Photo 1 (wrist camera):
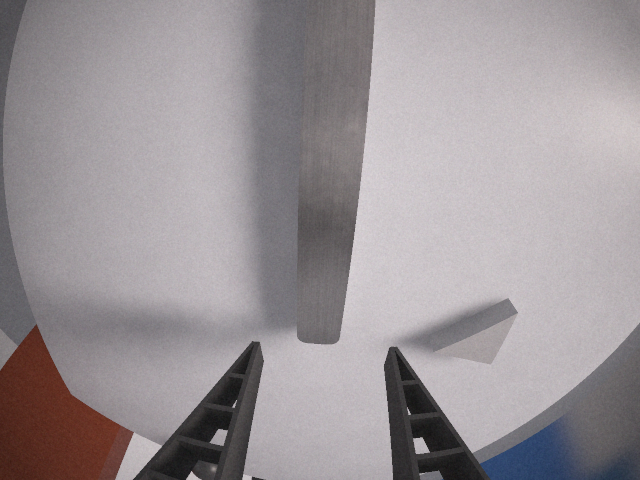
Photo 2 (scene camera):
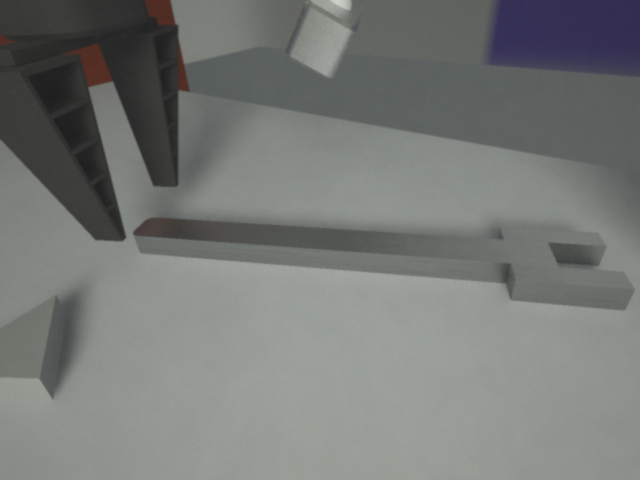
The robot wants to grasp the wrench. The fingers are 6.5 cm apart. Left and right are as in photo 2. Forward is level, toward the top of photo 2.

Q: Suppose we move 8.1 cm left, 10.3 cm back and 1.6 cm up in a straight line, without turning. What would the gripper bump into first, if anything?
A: Nothing
